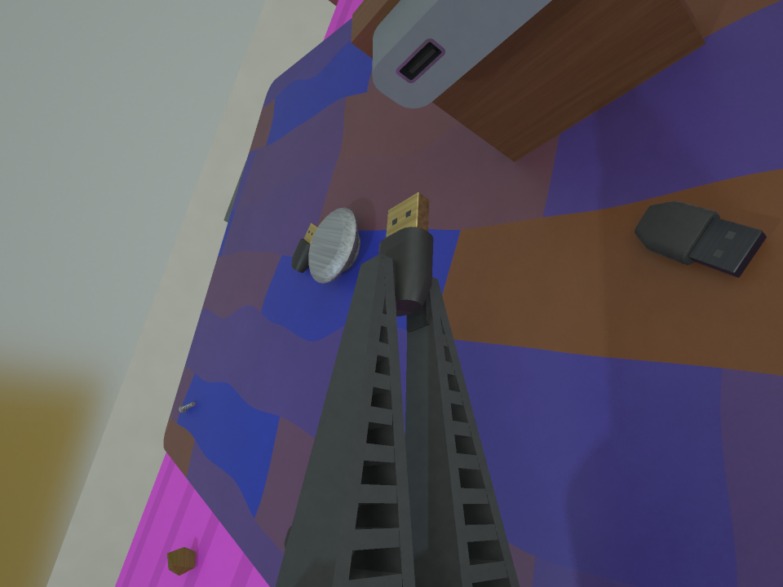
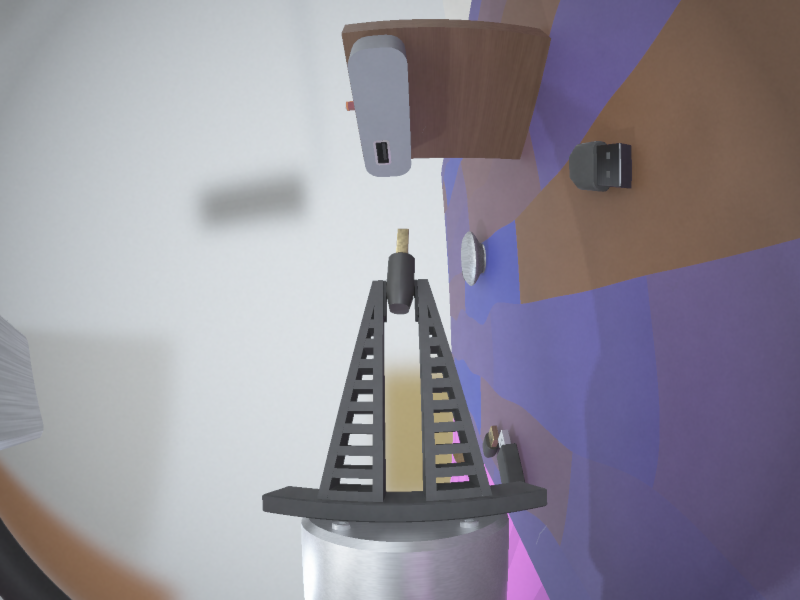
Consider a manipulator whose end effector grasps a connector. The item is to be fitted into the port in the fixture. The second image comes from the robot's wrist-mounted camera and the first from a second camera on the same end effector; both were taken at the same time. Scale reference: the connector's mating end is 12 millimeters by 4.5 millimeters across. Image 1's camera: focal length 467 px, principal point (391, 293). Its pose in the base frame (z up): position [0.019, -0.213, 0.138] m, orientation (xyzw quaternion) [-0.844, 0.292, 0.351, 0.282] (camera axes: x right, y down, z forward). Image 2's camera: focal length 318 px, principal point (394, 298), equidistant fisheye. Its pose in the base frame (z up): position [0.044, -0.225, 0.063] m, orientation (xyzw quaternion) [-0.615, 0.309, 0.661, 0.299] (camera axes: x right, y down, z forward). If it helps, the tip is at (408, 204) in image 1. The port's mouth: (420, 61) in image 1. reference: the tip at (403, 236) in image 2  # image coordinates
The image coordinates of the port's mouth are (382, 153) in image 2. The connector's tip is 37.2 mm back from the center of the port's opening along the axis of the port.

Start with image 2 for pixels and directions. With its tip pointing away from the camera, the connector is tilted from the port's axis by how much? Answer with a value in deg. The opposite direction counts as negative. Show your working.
Tip at (403, 236)
30 mm back along its center line: (399, 304)
If it were straight, that would be at (405, 303)
The difference has a component of 1.0 px farther from the camera
At about 1.11 px/mm, that's 1.0 / 1.11 = 0.9 mm
Its tail end leans asin(0.9 / 30) = 2° that way, so its tip points closer to the camera
Final answer: -2

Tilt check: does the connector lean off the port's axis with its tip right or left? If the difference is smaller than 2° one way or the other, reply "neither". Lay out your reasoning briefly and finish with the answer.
Tip at (403, 236)
30 mm back along its center line: (399, 304)
If it were straight, that would be at (405, 303)
The difference has a component of 6.2 px left
At about 2.74 px/mm, that's 6.2 / 2.74 = 2.3 mm
Its tail end leans asin(2.3 / 30) = 4° that way, so its tip points right
Final answer: Right

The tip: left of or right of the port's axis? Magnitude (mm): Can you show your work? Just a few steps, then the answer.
Tip at (403, 236), port at (382, 153)
Gap along the axis ≈ 37.2 mm
Pushed straight in, it lands at (400, 174)
Its miss has a component of 18.1 px right
Scale that way ≈ 2.17 px/mm
Offset = 18.1 / 2.17 = 8.3 mm
Final answer: 8.3 mm right

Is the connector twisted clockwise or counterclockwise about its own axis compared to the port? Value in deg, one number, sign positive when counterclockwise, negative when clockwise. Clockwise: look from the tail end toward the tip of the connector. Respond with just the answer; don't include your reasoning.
-2

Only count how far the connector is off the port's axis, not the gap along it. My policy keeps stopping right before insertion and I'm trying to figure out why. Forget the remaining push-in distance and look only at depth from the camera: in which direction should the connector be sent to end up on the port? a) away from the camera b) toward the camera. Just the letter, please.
b

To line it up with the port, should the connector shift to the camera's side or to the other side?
the camera's side
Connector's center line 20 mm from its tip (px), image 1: (404, 267)
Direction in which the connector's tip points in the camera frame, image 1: [0.07, -0.89, 0.45]
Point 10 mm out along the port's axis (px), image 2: (382, 167)
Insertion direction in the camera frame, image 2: [-0.01, -0.91, 0.42]
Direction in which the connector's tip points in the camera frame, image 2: [0.06, -0.92, 0.39]
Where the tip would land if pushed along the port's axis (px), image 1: (405, 105)

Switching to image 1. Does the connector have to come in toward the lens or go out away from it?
in

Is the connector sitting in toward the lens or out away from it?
out

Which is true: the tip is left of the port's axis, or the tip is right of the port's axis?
Left

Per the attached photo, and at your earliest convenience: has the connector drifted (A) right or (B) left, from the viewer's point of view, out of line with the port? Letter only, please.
B
